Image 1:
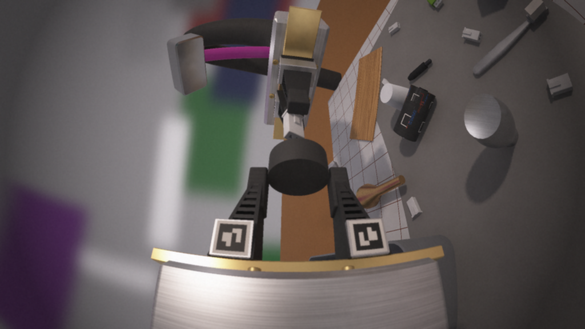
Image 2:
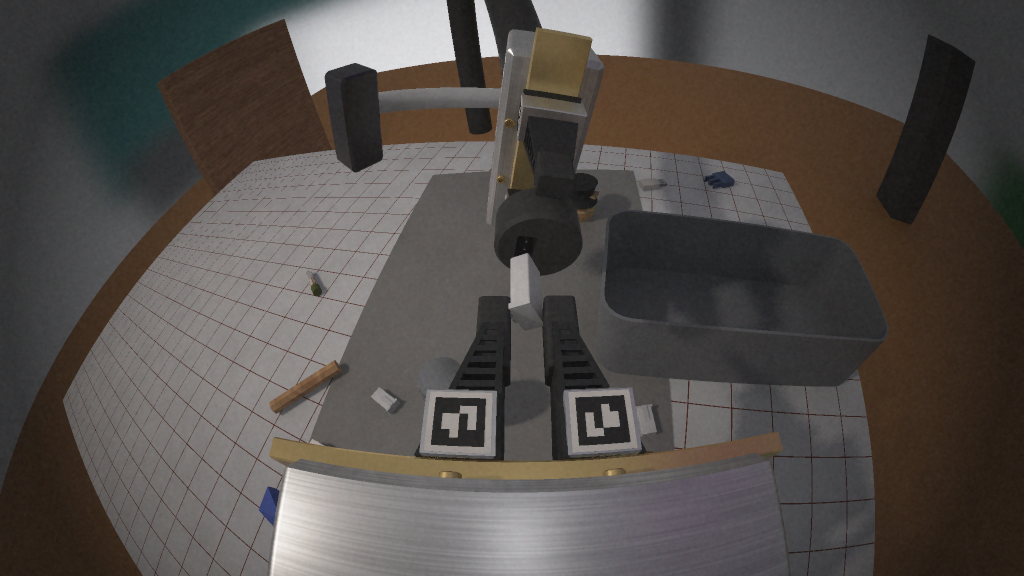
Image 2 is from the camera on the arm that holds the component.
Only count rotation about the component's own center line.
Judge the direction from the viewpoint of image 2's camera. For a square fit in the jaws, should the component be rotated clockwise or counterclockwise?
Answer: clockwise
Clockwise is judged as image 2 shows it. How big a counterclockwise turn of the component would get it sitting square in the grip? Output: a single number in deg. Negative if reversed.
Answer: -24
